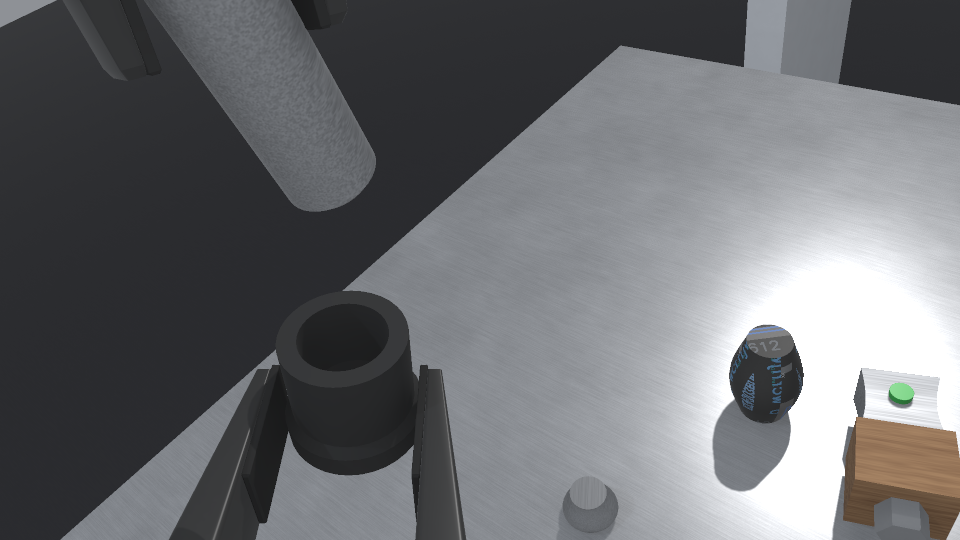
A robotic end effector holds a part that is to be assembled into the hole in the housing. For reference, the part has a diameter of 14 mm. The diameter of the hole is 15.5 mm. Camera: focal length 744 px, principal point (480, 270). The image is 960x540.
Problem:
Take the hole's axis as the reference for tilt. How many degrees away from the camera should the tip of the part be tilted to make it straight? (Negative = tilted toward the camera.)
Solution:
-8°
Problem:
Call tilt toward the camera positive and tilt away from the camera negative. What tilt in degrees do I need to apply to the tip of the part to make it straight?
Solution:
+8°
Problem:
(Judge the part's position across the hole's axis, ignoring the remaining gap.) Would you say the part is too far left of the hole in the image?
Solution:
No
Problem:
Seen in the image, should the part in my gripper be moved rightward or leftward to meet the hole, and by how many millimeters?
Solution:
Leftward, 2.8 mm
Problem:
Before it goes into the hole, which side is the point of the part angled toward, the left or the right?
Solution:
It's angled toward the right.
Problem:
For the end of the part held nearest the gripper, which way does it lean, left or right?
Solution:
left
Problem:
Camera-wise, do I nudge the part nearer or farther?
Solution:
nearer
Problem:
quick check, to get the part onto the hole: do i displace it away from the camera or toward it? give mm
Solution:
toward the camera, 3.3 mm
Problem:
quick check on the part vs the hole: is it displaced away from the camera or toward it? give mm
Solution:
away from the camera, 3.3 mm
